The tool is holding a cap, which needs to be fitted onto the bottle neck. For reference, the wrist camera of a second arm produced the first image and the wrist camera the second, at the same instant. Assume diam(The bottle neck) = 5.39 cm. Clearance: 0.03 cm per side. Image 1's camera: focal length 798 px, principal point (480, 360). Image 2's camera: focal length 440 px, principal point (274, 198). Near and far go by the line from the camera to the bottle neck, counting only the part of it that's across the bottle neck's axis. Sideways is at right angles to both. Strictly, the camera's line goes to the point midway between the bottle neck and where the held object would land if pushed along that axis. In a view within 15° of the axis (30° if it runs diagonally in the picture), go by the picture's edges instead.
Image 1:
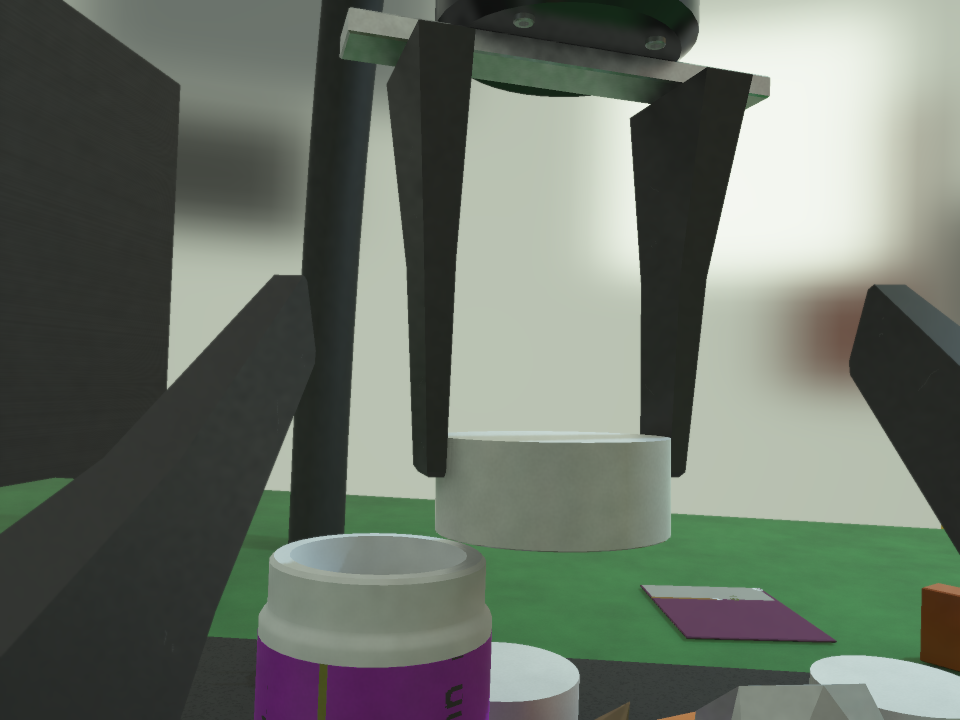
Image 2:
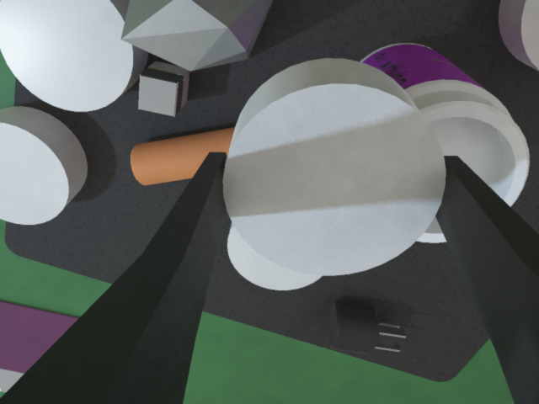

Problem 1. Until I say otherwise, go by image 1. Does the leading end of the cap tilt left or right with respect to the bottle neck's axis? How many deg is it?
right, 1°

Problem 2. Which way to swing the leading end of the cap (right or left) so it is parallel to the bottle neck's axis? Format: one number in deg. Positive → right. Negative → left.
-1

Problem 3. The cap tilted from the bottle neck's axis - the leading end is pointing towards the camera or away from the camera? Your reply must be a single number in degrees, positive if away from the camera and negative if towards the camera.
-1
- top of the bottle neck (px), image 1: (379, 553)
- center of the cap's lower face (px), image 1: (551, 530)
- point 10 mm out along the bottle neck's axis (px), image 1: (381, 513)
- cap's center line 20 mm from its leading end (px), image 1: (551, 450)
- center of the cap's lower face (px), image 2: (326, 153)
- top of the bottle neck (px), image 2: (446, 179)
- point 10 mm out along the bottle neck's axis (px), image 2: (455, 194)
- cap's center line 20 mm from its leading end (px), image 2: (331, 185)
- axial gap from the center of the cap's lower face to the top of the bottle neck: 7 mm
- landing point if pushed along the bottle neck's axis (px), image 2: (325, 144)
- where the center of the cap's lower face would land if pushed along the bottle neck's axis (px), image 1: (550, 559)

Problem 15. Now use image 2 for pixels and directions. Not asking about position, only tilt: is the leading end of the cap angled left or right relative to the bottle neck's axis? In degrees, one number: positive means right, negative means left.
0

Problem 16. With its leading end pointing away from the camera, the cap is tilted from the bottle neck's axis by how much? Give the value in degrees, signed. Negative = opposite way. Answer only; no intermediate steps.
-2
